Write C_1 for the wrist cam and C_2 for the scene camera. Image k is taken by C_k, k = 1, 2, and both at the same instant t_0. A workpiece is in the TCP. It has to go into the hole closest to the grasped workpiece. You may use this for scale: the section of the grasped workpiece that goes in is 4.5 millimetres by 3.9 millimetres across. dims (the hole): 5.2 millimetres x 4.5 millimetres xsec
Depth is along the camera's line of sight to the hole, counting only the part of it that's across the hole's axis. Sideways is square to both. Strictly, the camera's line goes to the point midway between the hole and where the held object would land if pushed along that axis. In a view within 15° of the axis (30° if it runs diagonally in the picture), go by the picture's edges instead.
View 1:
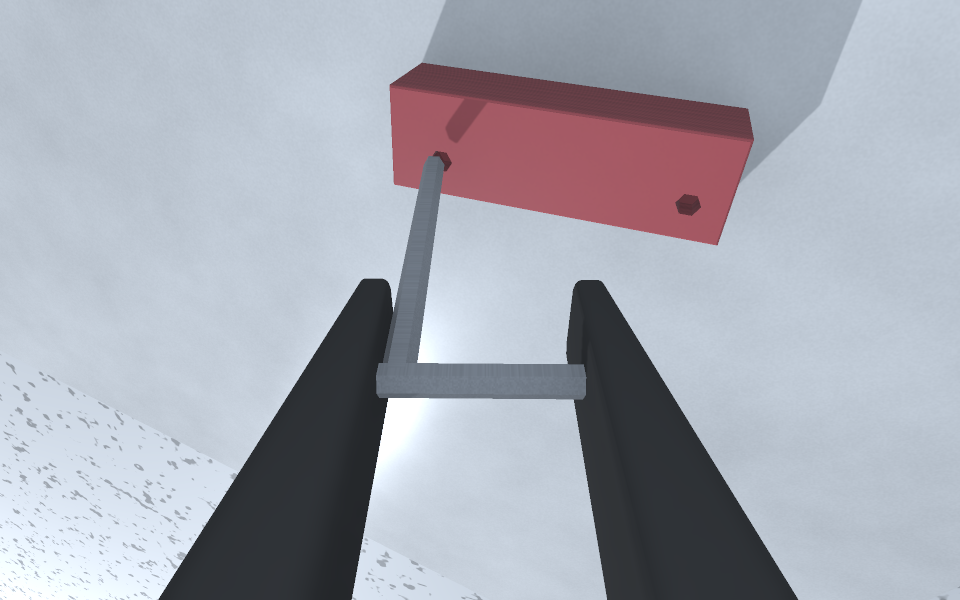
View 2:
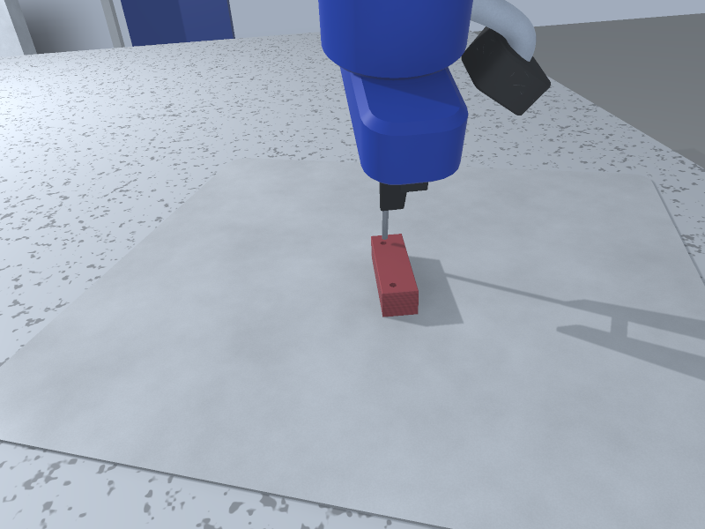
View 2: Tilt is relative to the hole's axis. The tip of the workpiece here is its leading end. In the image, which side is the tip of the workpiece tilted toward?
Left
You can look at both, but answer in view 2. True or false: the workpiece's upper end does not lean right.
false
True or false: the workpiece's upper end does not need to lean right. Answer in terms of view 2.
true
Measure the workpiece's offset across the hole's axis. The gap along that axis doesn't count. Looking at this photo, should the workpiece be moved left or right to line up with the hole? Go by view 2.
It should be moved left.
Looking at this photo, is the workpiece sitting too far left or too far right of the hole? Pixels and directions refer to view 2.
It's sitting too far right.
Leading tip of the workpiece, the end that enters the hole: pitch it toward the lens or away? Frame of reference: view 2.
Toward the lens
